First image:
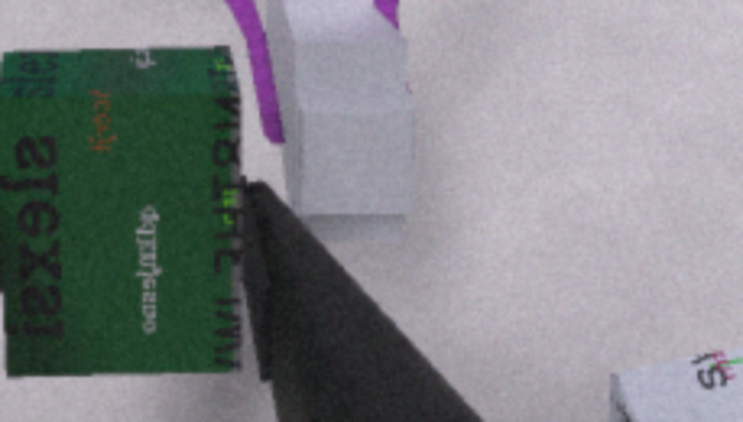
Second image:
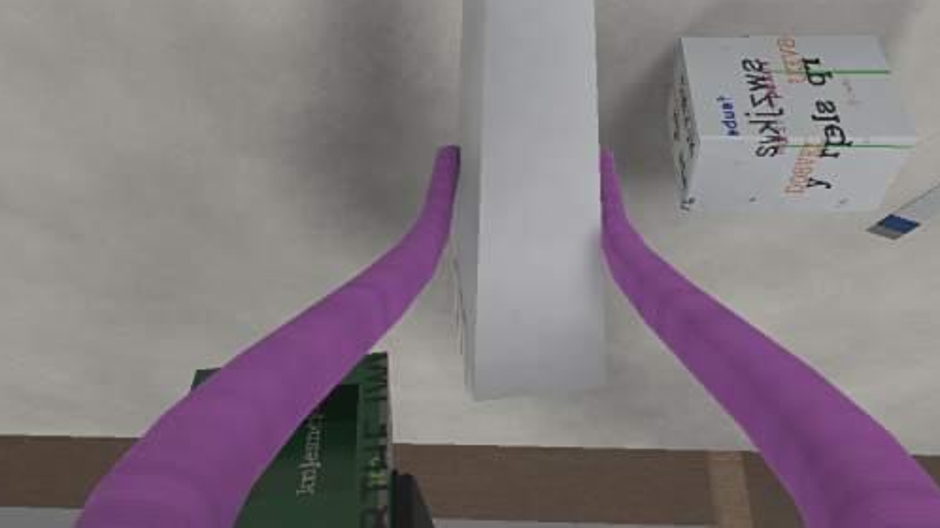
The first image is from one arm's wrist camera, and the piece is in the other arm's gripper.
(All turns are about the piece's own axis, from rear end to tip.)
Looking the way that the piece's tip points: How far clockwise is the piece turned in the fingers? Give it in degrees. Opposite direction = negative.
-10
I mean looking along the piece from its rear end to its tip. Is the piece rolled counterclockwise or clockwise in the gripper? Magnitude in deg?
10° counterclockwise
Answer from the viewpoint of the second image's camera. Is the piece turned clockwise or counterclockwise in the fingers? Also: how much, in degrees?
10° counterclockwise
